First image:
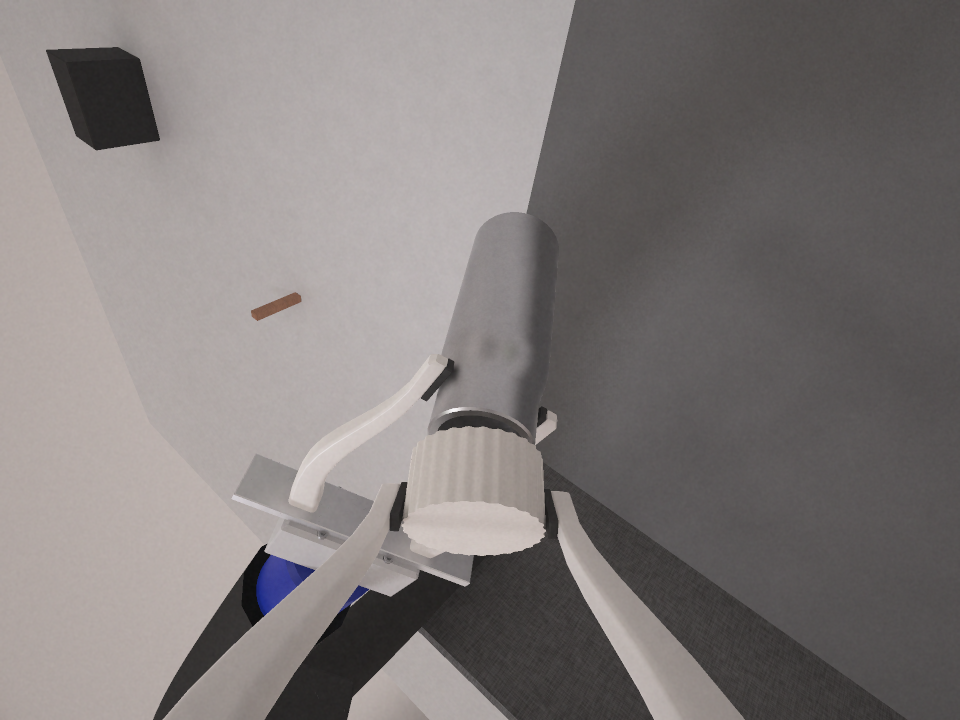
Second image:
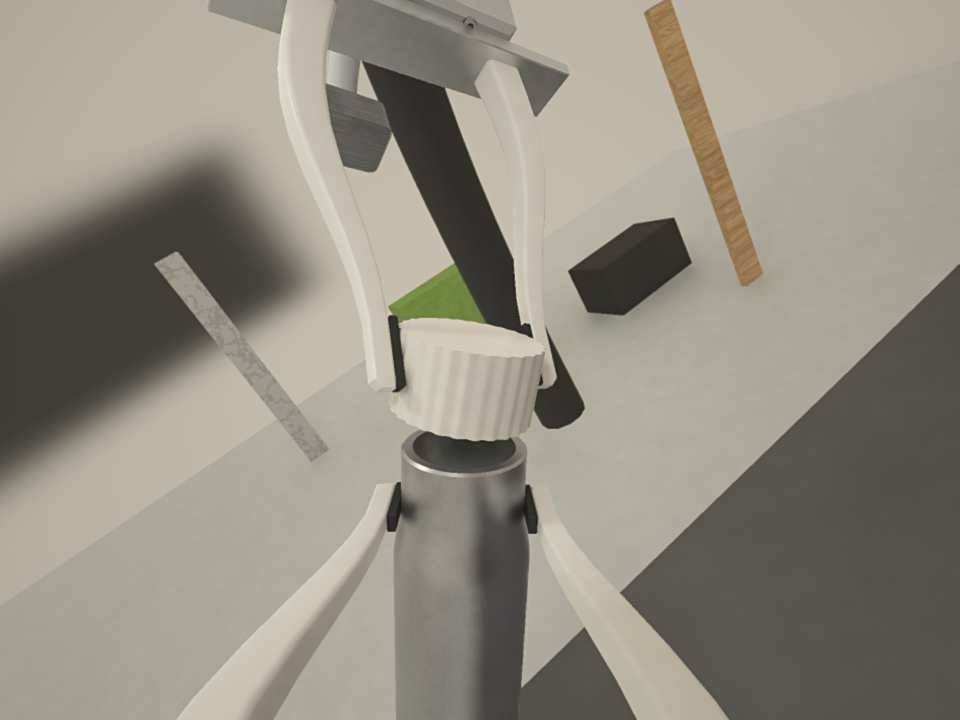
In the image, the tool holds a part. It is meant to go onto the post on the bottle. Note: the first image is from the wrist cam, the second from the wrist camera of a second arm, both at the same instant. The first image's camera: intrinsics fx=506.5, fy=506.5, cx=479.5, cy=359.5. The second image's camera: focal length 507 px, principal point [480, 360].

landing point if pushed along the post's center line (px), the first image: [481, 436]
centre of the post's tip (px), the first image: [480, 443]
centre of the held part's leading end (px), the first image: [476, 461]
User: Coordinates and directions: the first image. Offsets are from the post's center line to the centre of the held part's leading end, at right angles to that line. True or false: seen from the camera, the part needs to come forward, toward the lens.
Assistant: False
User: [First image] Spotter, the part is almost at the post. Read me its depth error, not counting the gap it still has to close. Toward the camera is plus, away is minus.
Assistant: +3.5 mm
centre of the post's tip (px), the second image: [464, 444]
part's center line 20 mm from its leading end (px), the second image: [471, 339]
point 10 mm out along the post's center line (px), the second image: [465, 410]
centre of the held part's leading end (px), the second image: [460, 409]
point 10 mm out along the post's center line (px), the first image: [475, 470]
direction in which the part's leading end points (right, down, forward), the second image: [-0.16, 0.95, 0.25]
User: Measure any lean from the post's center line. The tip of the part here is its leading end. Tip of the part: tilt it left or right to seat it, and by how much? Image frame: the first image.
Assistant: Right by 7°
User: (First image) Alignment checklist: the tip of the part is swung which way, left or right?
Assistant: left
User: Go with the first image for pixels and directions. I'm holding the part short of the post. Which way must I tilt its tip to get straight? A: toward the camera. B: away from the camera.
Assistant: B
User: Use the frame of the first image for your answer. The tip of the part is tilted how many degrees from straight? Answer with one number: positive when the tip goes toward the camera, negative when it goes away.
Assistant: +3°
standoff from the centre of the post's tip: 8.9 mm
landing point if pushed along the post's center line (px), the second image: [459, 439]
